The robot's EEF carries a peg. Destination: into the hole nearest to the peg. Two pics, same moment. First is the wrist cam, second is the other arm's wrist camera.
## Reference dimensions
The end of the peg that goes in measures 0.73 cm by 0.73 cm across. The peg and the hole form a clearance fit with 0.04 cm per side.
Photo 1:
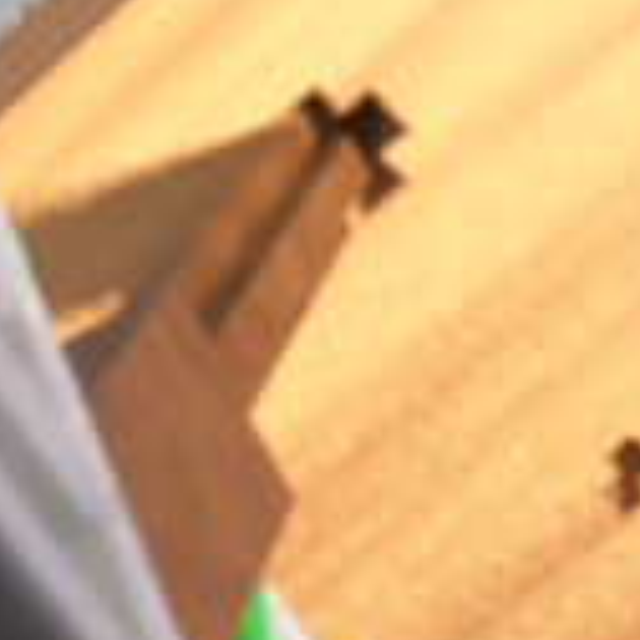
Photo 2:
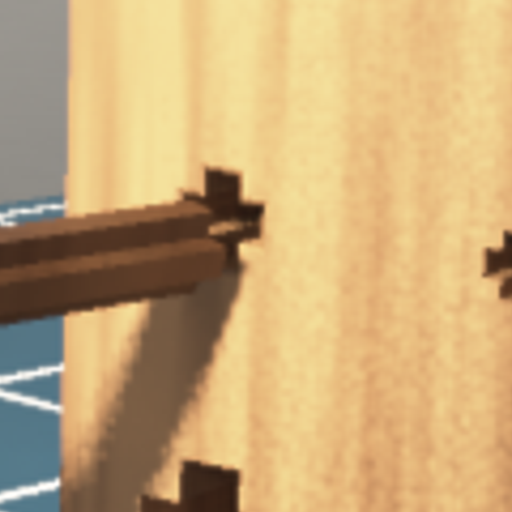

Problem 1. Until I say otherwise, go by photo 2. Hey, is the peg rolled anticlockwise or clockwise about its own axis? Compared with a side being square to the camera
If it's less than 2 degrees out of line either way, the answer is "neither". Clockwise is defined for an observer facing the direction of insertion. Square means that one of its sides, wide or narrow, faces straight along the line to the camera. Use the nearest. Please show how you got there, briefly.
Across its leading end, its midline runs from [184, 286] to [201, 205]
Square to the camera, that would run from [200, 289] to [185, 202]
So it's rolled about 29° clockwise
Answer: Clockwise

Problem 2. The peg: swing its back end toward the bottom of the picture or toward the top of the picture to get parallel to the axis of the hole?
Down

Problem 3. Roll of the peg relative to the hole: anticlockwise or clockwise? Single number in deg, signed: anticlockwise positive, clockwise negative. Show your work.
Across its leading end, its midline runs from [184, 286] to [201, 205]
Matched to the hole, that would run from [191, 289] to [194, 202]
So it's rolled about 13° clockwise
Answer: -13

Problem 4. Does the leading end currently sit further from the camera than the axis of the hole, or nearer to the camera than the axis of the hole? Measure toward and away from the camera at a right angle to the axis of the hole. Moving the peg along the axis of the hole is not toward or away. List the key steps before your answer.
Photo 2: leading end at [193, 246], hole at [218, 220]
Photo 1: leading end at [304, 184], hole at [337, 156]
Let g be the gap along the axis, d the offset away from photo 2's camera, and s the offset downward in photo 2
s ≈ 1.5 mm
In photo 2 it looks 2.6 mm out along the axis: 0.55 g + 0.83 d = 2.6
In photo 1 it looks 1.7 mm out along the axis: 0.33 g - 0.42 d + 0.85 s = 1.7
Solving: g = 2.9 mm, d = 1.2 mm
Answer: Further

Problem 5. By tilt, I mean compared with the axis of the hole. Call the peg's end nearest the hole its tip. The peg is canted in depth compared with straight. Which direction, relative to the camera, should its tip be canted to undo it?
Away from the camera

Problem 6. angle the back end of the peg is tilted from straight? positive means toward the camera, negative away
-10°
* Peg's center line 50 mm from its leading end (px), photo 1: [139, 429]
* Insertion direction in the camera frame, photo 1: [0.10, -0.36, 0.93]
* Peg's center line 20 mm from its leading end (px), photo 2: [18, 273]
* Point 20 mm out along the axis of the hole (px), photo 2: [82, 254]
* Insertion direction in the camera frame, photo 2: [0.44, -0.21, 0.88]
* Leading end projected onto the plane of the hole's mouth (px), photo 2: [210, 241]
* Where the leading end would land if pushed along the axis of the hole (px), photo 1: [305, 168]
